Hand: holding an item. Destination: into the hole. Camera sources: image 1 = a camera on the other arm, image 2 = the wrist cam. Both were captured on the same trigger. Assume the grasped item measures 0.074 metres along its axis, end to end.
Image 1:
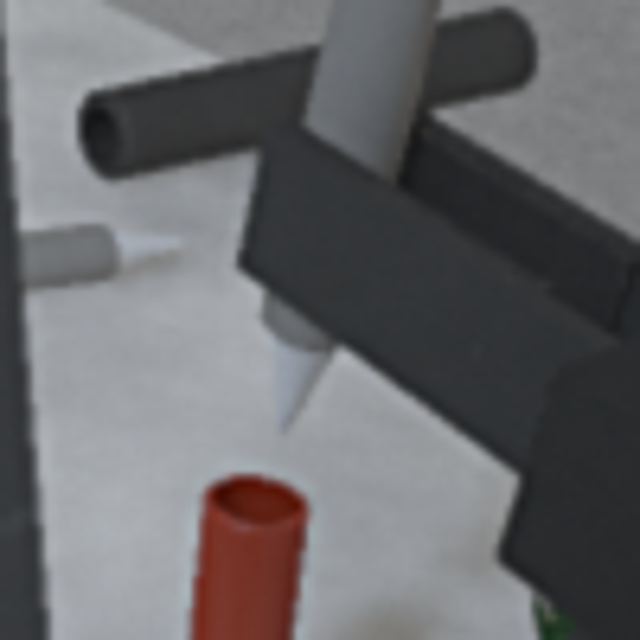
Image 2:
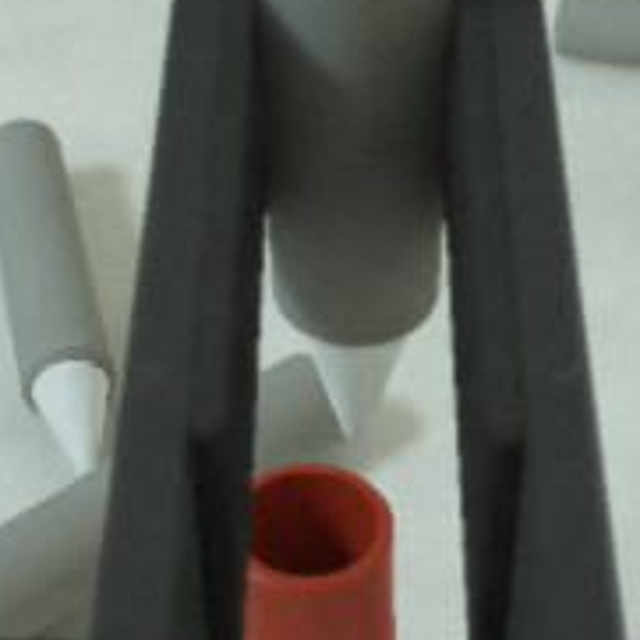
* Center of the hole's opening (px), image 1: [256, 500]
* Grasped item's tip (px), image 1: [282, 427]
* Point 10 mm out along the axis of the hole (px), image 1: [263, 439]
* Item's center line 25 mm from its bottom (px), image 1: [319, 277]
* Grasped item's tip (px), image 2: [355, 429]
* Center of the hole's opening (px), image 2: [308, 522]
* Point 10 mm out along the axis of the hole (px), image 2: [304, 438]
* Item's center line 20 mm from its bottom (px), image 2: [355, 262]
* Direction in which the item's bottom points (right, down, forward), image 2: [0.06, 0.75, 0.66]
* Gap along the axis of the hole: 1.03 cm
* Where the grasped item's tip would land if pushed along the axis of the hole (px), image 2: [357, 516]
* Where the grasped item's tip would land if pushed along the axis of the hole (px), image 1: [274, 489]

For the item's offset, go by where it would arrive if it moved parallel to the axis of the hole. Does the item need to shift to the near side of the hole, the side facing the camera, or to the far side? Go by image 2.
near

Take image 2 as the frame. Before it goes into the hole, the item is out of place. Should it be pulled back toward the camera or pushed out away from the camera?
Pulled back

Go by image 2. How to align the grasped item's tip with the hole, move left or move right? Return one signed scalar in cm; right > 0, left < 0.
-0.42

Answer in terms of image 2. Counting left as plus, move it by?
4.2 mm

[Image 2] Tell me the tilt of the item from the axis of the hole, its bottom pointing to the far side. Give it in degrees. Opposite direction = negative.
7

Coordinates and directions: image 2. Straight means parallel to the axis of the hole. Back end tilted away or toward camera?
toward
